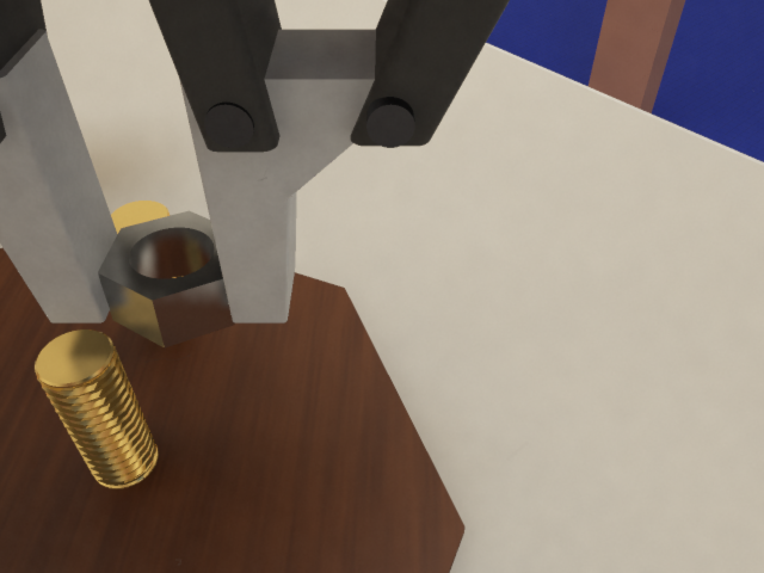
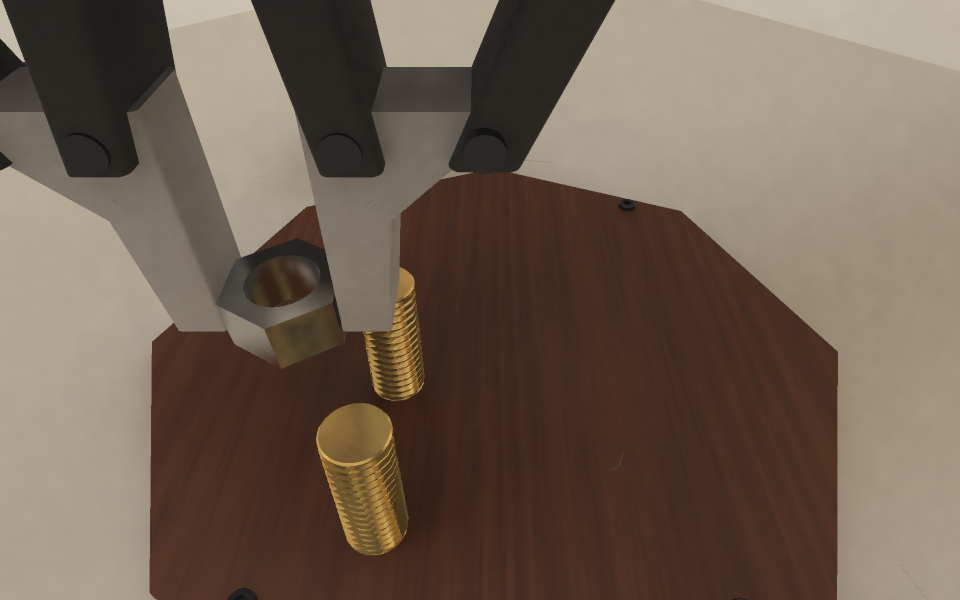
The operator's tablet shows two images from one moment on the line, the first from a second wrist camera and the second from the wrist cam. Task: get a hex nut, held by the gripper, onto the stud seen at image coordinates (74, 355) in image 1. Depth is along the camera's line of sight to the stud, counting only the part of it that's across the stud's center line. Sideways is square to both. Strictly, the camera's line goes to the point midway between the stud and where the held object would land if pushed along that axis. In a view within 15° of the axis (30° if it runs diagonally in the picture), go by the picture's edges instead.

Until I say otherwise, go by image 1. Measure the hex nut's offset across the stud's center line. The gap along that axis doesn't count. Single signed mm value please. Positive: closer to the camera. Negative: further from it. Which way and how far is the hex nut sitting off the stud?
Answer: -2

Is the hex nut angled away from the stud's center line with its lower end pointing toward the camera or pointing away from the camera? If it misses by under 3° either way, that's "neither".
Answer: neither

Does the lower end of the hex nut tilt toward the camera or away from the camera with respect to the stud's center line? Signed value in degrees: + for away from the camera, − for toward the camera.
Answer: -1

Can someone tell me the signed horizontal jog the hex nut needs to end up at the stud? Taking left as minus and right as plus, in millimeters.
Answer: -15 mm

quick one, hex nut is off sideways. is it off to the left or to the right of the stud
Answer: to the right

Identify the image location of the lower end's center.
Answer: (182, 300)

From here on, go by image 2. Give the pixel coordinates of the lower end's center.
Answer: (297, 321)

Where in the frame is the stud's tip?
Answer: (384, 283)

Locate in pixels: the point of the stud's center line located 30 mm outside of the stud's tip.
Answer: (359, 107)

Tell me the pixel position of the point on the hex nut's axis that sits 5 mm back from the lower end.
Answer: (288, 297)

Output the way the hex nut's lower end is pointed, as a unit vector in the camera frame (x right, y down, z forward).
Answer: [0.04, 0.71, 0.71]

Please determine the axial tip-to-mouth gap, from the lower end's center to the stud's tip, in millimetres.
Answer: 1 mm

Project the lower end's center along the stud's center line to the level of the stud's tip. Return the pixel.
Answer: (297, 324)

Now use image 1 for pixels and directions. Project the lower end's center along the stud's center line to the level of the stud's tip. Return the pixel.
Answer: (183, 303)
